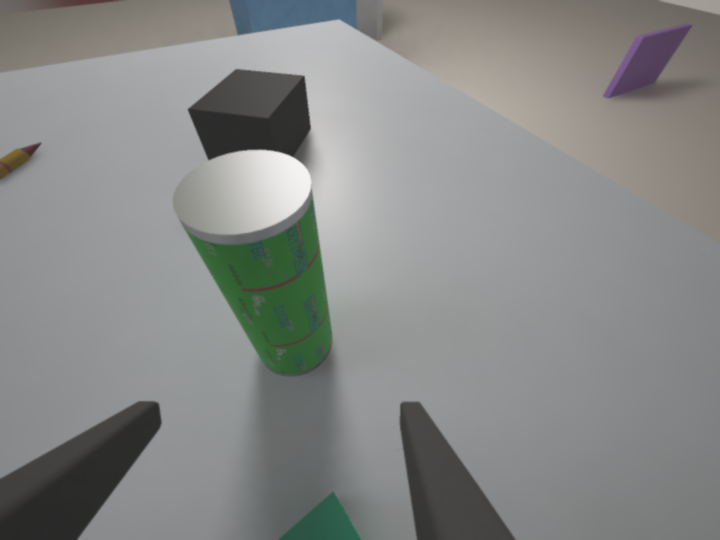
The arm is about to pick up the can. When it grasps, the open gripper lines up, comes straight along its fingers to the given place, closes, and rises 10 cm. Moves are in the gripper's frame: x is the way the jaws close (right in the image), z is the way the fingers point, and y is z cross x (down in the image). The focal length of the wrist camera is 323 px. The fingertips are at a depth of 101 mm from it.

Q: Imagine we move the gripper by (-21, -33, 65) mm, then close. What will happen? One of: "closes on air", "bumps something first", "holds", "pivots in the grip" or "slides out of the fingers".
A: holds

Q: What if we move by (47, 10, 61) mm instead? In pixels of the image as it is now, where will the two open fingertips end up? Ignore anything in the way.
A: (329, 354) and (477, 355)

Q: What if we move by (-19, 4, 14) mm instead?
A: (134, 399) and (343, 399)

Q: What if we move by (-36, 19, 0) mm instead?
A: (56, 465) and (287, 466)

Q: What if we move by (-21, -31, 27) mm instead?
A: (139, 295) and (338, 295)

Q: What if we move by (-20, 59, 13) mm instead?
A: (146, 528) and (339, 528)

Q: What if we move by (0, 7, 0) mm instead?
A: (163, 434) and (399, 434)

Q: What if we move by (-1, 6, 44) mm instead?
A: (219, 364) and (385, 364)

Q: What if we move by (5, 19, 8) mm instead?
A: (194, 447) and (409, 447)
